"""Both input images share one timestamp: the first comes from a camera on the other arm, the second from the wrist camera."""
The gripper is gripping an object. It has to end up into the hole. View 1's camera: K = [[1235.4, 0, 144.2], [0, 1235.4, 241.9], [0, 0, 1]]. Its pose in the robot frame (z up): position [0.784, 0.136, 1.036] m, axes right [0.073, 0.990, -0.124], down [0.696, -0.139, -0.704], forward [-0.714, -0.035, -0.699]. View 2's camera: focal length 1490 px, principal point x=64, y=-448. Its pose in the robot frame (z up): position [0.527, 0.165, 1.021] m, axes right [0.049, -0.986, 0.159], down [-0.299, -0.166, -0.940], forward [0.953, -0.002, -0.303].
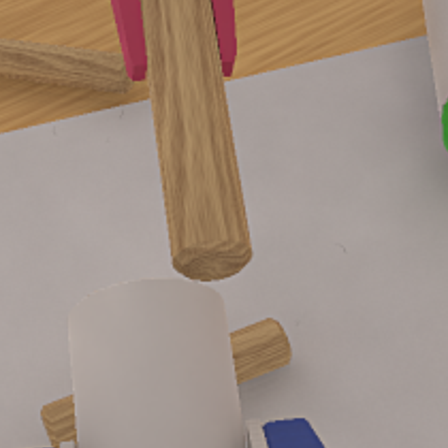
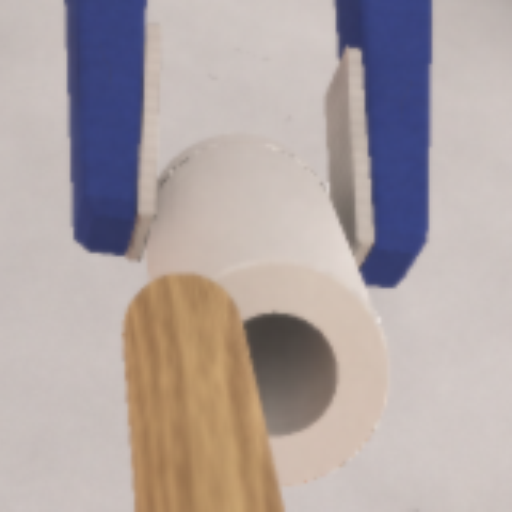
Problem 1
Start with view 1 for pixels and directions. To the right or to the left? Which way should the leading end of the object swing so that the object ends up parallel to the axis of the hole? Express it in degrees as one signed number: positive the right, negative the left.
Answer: 0

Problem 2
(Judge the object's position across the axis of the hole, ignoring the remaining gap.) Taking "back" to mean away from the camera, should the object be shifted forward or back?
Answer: back
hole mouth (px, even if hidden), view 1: x=146, y=313
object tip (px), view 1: x=213, y=266
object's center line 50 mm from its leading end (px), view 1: x=175, y=11
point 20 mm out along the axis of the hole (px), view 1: x=133, y=203
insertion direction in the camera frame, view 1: [0.11, 0.87, -0.48]
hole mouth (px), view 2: x=275, y=374
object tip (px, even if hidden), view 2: x=181, y=326
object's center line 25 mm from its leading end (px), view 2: x=204, y=477
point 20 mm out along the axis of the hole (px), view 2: x=306, y=494
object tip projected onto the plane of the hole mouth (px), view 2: x=178, y=307
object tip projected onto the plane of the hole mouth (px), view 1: x=216, y=288

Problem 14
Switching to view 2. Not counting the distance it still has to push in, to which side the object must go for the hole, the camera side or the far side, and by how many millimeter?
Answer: To the far side, 9.1 mm.

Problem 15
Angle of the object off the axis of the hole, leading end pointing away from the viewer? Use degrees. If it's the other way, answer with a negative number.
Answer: 0
